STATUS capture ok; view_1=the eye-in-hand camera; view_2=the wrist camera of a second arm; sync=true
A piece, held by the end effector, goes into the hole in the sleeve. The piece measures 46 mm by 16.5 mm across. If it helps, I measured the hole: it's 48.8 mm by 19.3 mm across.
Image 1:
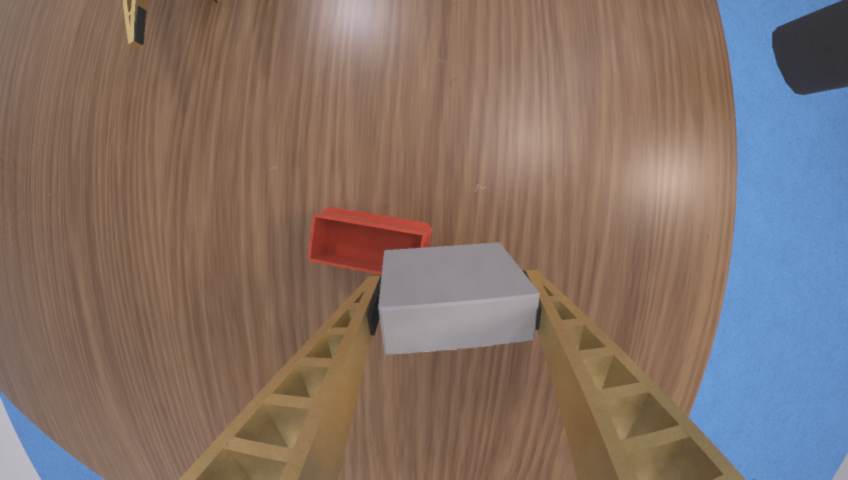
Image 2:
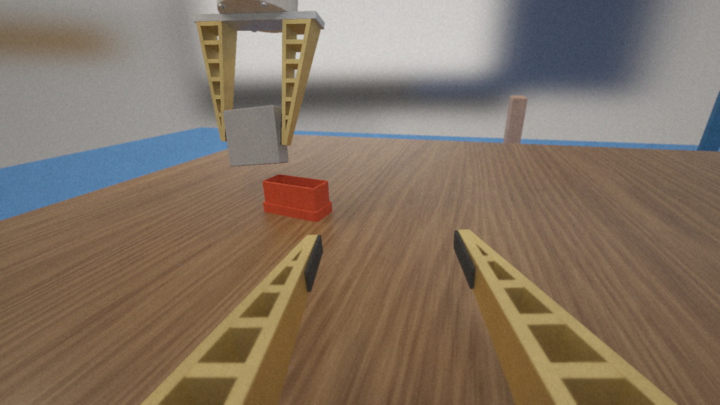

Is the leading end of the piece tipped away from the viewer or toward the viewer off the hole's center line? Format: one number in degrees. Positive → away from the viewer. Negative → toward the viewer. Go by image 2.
-13
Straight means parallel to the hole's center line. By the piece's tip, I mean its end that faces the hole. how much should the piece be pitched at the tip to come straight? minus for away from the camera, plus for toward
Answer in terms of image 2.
-13°
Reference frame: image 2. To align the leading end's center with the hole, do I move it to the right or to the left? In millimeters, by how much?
26.7 mm right
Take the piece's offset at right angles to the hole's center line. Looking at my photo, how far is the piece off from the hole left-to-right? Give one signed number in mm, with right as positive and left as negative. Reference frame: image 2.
-26.7 mm
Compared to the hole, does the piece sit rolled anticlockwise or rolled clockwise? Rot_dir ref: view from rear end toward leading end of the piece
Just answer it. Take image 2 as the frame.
anticlockwise
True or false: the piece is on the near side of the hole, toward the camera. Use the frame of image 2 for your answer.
False
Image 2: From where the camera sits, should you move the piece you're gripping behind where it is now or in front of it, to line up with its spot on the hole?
In front
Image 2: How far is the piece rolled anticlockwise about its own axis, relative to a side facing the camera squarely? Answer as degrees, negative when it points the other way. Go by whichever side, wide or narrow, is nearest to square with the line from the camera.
-31
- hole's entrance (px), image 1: x=364, y=247
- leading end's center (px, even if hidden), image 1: x=443, y=264
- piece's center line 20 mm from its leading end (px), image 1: x=449, y=287
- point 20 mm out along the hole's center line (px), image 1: x=353, y=255
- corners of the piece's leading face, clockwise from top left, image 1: x=386, y=251, x=497, y=243, x=496, y=277, x=389, y=285
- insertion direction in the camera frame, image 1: [0.04, -0.13, 0.99]
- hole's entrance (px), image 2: x=294, y=180
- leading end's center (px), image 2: x=259, y=164
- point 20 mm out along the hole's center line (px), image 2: x=292, y=157
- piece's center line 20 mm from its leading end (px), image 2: x=256, y=140
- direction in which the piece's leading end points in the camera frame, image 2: [0.07, 0.98, 0.16]
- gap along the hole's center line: 10.5 mm
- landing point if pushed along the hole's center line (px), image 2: x=261, y=176
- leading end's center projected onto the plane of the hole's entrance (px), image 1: x=442, y=259
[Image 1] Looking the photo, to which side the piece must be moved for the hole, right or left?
Left
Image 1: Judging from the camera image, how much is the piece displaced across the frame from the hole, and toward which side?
34.6 mm toward the right
